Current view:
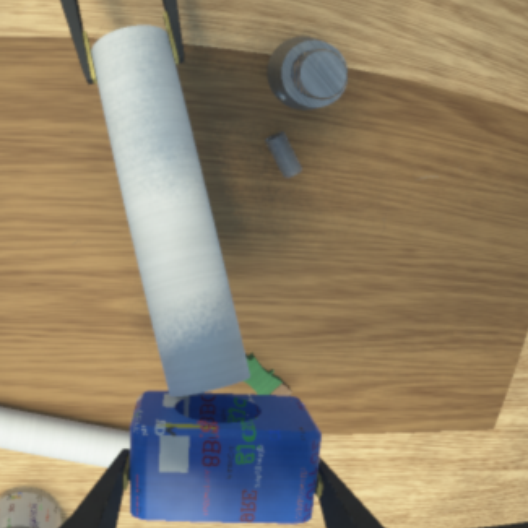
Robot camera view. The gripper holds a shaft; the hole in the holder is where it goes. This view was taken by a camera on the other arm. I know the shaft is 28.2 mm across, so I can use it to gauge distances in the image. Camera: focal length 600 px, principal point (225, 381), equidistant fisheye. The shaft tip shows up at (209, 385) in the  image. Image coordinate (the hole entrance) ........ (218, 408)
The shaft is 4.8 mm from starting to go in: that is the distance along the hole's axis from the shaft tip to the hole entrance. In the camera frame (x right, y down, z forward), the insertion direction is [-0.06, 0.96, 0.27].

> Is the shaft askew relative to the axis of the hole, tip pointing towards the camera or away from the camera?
towards

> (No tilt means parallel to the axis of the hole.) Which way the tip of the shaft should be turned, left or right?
It should be turned to the left.

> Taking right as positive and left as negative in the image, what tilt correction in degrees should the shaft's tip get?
-16.6°

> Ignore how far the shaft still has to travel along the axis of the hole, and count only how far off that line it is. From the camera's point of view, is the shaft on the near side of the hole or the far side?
The far side.
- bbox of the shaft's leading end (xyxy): [169, 375, 250, 396]
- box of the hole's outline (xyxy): [174, 395, 261, 422]
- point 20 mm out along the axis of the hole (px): (221, 348)
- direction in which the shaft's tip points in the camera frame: [0.23, 0.97, 0.11]
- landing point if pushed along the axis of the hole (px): (209, 399)
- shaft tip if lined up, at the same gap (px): (218, 394)
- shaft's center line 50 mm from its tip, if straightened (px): (218, 237)
